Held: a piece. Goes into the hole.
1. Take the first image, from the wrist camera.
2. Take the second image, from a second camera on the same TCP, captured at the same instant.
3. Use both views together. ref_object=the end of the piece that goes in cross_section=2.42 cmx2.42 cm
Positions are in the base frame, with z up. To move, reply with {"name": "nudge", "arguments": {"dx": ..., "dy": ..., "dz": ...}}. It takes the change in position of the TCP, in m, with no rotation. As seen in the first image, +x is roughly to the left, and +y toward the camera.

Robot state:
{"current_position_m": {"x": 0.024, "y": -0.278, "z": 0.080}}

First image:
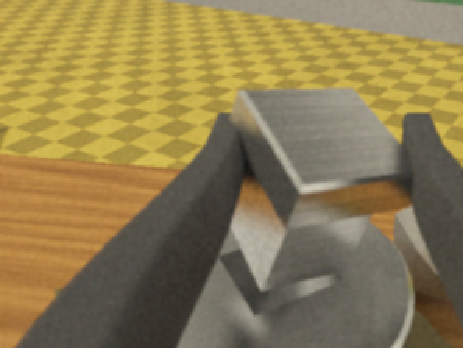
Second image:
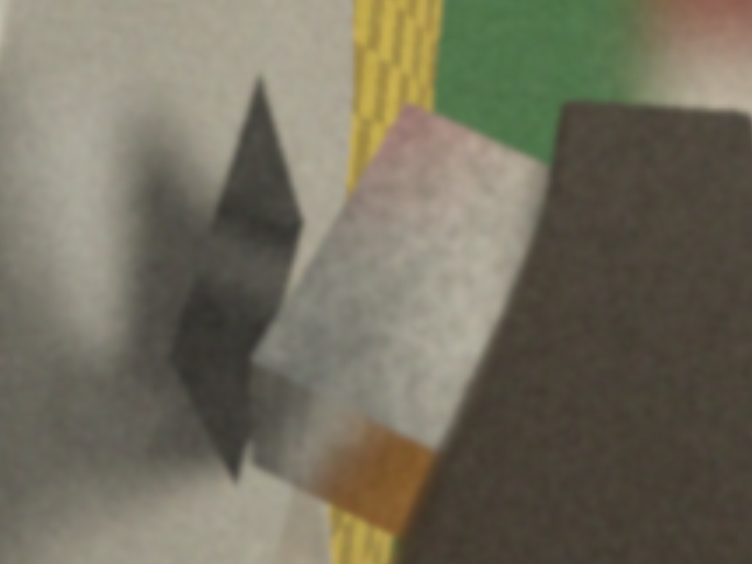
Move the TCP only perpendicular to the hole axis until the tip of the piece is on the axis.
{"name": "nudge", "arguments": {"dx": 0.002, "dy": 0.002, "dz": 0.000}}

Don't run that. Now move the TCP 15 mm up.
{"name": "nudge", "arguments": {"dx": 0.000, "dy": 0.000, "dz": 0.015}}
